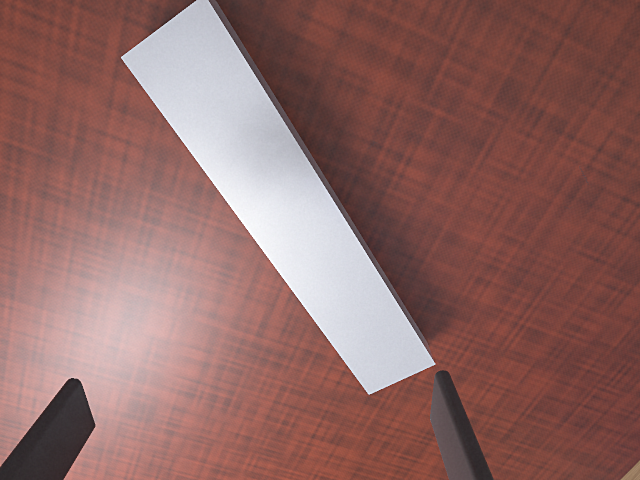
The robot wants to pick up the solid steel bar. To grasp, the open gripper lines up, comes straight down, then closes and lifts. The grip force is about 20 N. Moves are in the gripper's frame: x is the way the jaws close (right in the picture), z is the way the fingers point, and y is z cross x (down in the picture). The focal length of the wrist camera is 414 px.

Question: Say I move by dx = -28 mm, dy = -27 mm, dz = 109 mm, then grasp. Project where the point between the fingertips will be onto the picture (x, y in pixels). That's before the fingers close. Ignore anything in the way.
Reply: [224, 180]

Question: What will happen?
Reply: A finger hits the solid steel bar on the way in.

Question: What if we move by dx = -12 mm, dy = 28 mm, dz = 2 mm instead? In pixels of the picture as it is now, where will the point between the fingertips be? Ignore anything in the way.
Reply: [226, 470]

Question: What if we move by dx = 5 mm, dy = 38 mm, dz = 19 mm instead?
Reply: [291, 442]
